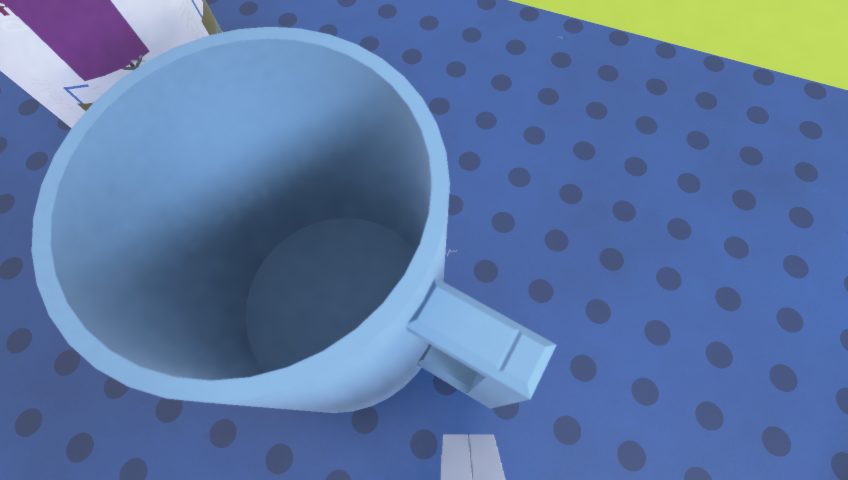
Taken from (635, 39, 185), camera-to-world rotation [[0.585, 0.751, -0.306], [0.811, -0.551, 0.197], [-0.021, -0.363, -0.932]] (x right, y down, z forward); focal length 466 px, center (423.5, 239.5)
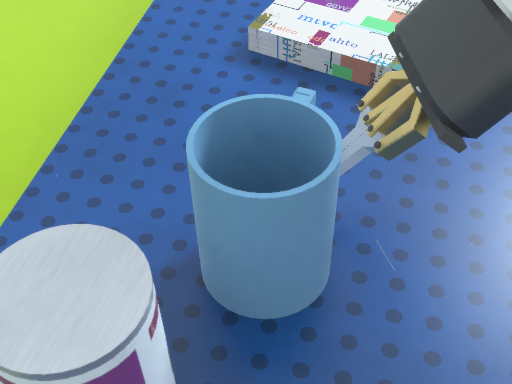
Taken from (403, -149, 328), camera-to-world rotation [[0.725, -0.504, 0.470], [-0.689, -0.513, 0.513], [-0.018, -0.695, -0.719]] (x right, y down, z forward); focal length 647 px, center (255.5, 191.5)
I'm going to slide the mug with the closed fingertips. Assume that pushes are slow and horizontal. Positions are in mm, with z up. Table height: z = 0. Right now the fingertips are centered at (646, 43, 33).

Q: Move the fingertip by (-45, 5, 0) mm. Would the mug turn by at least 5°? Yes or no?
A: Yes

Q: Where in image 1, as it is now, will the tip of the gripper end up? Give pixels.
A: (395, 316)

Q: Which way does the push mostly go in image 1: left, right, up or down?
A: up

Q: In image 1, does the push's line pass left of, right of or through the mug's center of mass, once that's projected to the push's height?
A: Right of it
